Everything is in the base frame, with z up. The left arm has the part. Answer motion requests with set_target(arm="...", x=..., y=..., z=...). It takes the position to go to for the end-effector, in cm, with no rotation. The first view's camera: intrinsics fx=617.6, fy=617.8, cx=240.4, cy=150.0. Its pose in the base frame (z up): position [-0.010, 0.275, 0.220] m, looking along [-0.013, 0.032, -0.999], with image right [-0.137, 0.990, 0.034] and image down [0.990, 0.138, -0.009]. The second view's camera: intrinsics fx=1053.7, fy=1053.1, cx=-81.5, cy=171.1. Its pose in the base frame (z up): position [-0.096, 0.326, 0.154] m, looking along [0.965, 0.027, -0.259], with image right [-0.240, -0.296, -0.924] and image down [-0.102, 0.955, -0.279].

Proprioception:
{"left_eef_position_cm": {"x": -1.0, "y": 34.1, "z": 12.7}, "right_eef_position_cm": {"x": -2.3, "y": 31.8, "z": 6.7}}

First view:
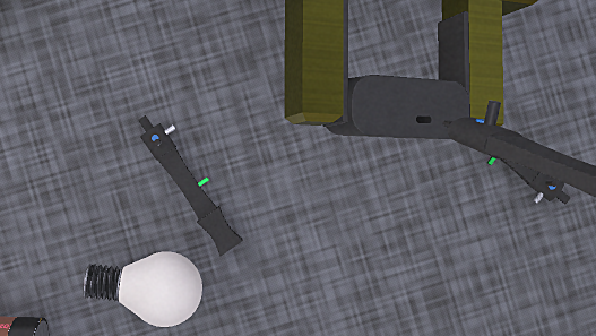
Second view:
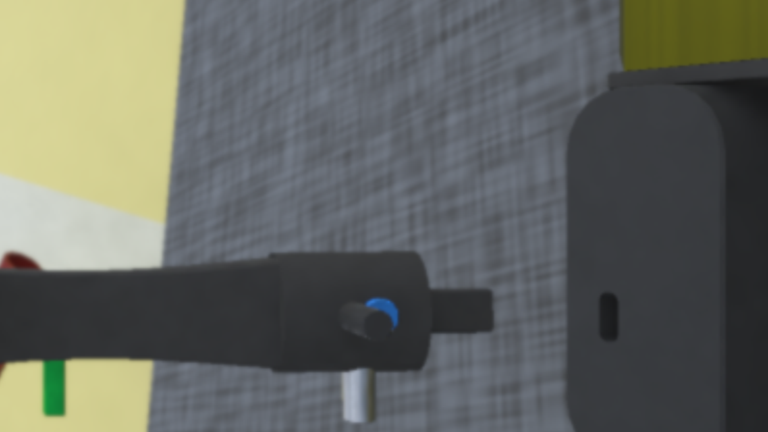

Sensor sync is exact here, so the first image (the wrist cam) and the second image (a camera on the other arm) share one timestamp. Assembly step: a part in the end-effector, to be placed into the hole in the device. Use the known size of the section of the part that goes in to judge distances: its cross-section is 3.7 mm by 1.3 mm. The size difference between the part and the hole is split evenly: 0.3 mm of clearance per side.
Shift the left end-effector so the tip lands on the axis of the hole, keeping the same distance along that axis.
set_target(arm="left", x=-1.1, y=34.2, z=12.7)
